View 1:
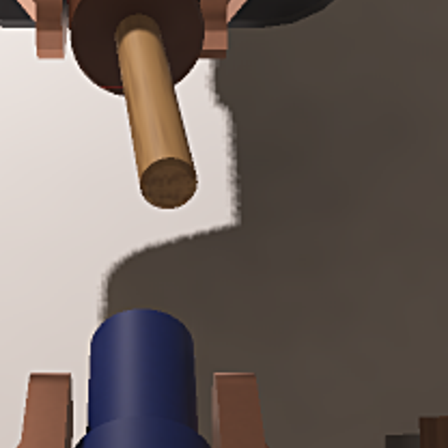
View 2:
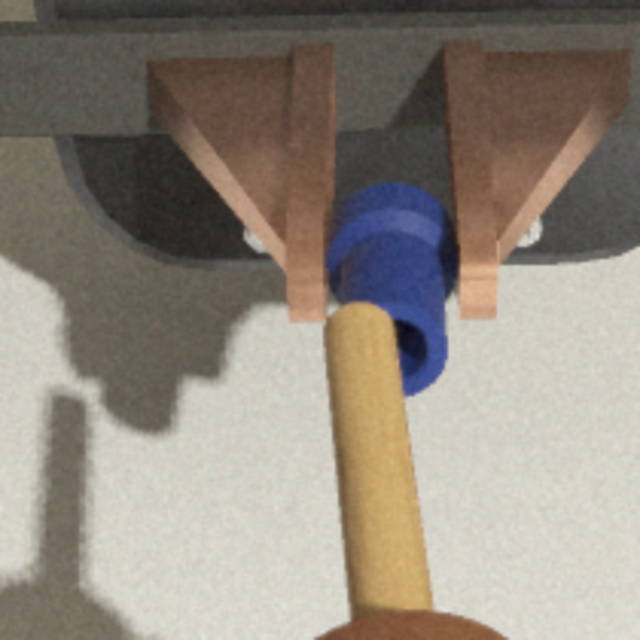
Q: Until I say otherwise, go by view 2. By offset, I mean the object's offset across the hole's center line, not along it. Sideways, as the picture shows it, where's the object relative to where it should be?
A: Too far left
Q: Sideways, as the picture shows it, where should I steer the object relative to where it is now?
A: Further right
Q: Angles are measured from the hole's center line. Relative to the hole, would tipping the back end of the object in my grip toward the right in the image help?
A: No
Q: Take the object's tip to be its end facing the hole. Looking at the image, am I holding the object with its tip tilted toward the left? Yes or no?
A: Yes
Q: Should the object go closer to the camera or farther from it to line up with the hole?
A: Farther
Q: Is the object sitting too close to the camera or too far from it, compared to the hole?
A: Too close
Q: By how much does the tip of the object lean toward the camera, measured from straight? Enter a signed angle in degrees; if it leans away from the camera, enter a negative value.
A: 5.9°
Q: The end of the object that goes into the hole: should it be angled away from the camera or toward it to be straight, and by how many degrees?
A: Away from the camera, 5.9°
